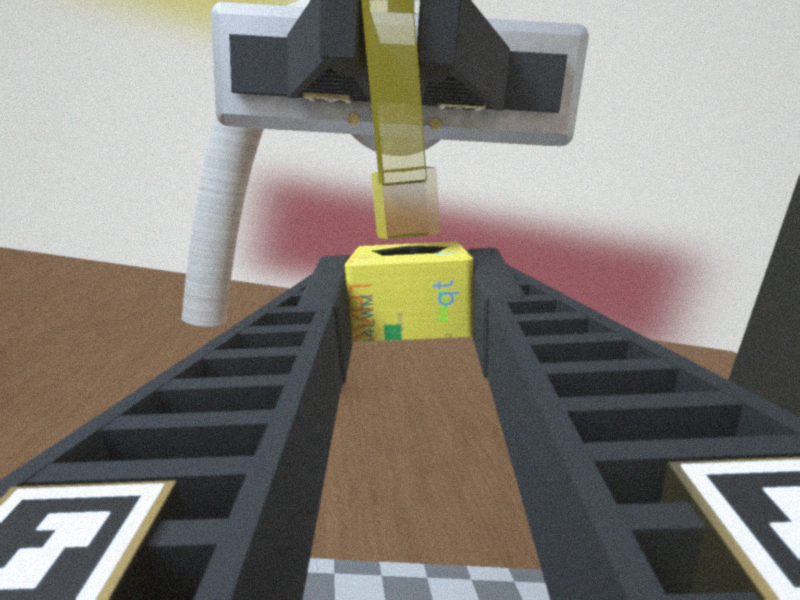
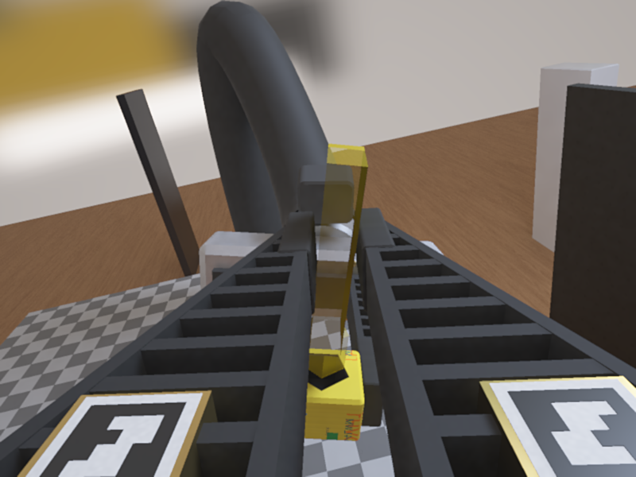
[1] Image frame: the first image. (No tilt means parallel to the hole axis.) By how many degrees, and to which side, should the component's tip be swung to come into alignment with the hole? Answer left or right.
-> 2.3 degrees, left
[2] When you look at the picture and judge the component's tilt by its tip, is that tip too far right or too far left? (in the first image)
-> The tip is too far right.
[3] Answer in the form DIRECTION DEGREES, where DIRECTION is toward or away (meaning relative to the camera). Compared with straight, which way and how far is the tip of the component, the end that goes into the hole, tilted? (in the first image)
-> toward 1.8
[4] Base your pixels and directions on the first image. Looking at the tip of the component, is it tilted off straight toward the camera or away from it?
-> Toward
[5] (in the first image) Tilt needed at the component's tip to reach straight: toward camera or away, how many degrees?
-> Away, 1.8°
